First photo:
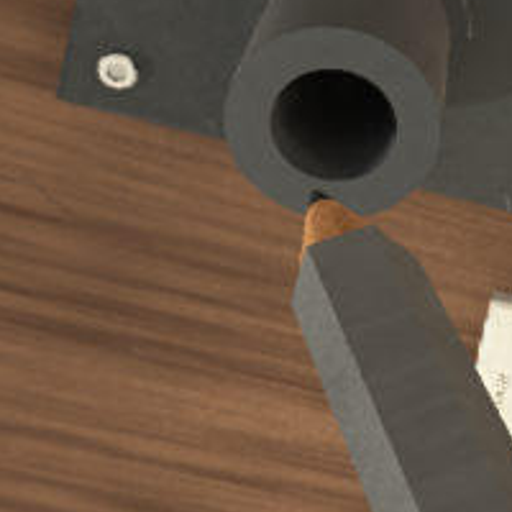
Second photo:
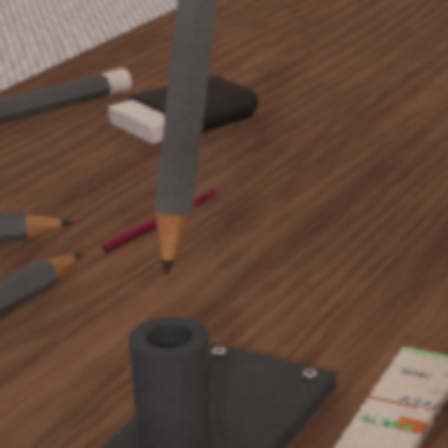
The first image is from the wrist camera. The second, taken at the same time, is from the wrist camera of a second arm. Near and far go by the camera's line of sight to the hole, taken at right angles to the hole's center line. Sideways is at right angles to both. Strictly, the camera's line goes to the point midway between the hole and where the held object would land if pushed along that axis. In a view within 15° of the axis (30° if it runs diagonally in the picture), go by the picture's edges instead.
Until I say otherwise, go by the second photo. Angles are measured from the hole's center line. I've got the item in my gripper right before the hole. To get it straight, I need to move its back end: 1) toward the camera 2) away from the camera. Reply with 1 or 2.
1
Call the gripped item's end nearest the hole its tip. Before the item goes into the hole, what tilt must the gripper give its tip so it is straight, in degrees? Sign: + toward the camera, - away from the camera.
-14°
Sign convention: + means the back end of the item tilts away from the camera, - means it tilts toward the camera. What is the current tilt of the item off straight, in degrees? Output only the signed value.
+14
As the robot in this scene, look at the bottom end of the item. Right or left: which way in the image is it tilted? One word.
left
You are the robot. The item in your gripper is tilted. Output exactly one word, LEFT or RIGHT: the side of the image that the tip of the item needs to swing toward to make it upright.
RIGHT
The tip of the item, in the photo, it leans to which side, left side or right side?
left
